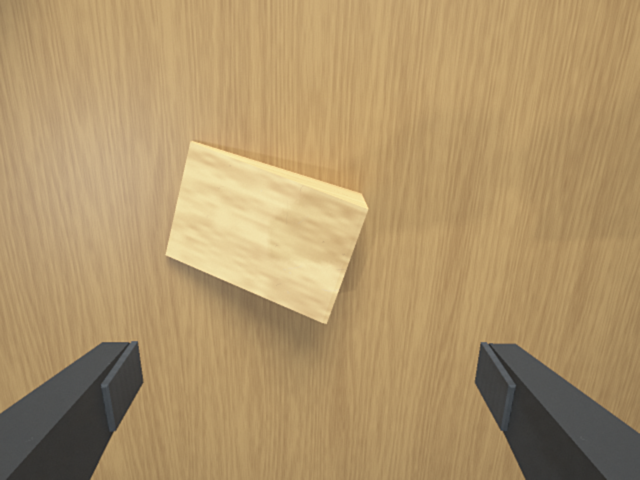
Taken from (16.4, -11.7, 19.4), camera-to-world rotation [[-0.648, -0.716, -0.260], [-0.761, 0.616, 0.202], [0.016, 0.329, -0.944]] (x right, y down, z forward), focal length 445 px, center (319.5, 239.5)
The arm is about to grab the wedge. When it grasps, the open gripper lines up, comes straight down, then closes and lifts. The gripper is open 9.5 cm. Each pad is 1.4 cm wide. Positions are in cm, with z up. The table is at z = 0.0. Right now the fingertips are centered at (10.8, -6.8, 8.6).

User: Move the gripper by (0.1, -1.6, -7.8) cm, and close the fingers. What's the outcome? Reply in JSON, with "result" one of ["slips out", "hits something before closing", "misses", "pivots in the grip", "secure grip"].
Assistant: {"result": "hits something before closing"}
